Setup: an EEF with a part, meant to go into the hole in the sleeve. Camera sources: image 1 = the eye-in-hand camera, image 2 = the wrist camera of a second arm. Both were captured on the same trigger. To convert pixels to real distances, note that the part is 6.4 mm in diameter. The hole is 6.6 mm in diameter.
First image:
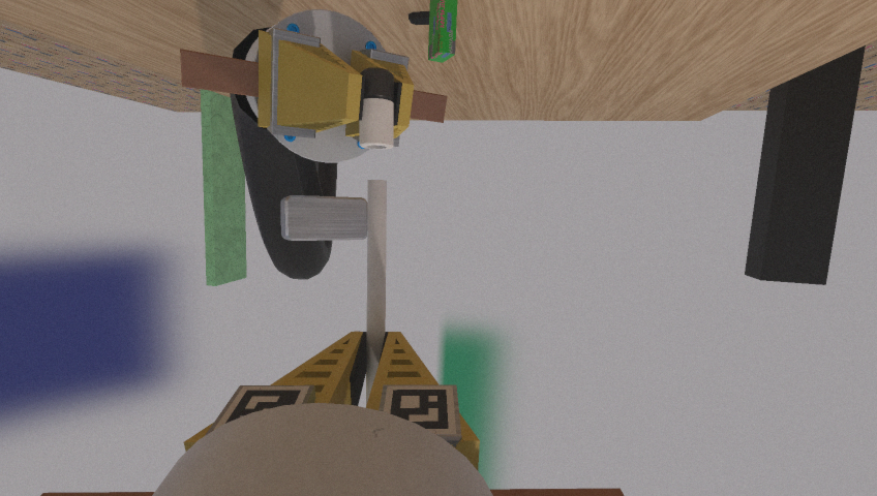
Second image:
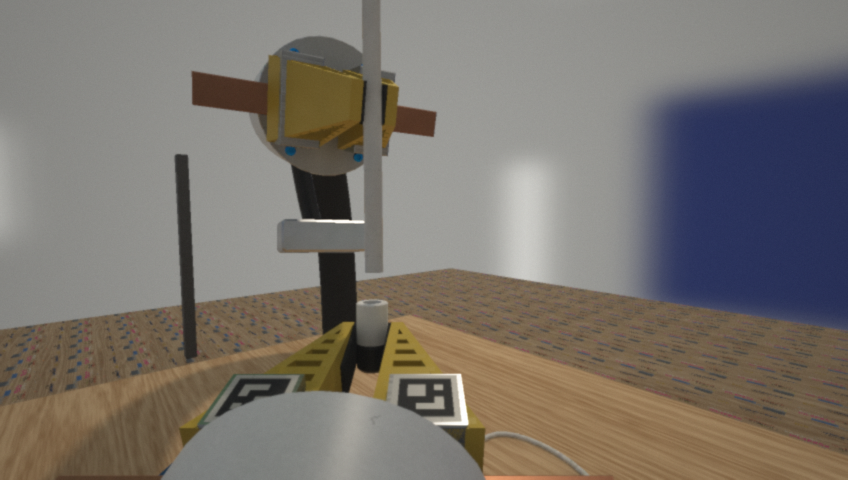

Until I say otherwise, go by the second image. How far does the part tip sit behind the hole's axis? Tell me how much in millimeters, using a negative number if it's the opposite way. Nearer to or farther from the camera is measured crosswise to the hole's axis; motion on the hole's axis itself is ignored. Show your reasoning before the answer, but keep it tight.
The second image: tip at (374,272), hole at (372,302)
The first image: tip at (377,180), hole at (376,147)
Let g be the gap along the axis, d the offset away from the second image's camera, and s the offset to the right in the second image
s ≈ 0.7 mm
In the second image it looks 10.4 mm out along the axis: 0.98 g + 0.18 d = 10.4
In the first image it looks 11.0 mm out along the axis: 0.99 g - 0.15 d + 0.03 s = 11.0
Solving: g = 10.9 mm, d = -1.4 mm
Answer: -1.4

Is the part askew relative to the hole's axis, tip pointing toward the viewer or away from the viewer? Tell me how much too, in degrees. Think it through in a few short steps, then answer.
Tip at (374,272)
50 mm back along its center line: (372,129)
If it were straight, that would be at (373,128)
The difference has a component of 0.5 px away from the viewer
At about 0.72 px/mm, that's 0.5 / 0.72 = 0.7 mm
Its rear end leans asin(0.7 / 50) = 1° that way, so its tip points toward the viewer
Answer: 1° toward

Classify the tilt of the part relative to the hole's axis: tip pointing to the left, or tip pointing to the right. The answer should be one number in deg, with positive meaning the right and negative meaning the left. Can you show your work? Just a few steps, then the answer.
Tip at (374,272)
50 mm back along its center line: (372,129)
If it were straight, that would be at (373,128)
The difference has a component of 1.1 px to the left
At about 2.9 px/mm, that's 1.1 / 2.9 = 0.4 mm
Its rear end leans asin(0.4 / 50) = 0° that way
Answer: 0
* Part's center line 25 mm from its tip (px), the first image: (376,254)
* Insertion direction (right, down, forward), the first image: [0.02, -1.00, -0.08]
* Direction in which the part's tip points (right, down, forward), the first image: [0.02, -1.00, -0.07]
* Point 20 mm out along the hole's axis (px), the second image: (372,245)
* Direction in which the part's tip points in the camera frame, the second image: [0.01, 1.00, 0.01]
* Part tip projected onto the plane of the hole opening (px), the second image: (374,302)
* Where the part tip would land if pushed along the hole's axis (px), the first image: (377,147)

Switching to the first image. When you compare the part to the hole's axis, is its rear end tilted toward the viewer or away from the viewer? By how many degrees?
1° toward
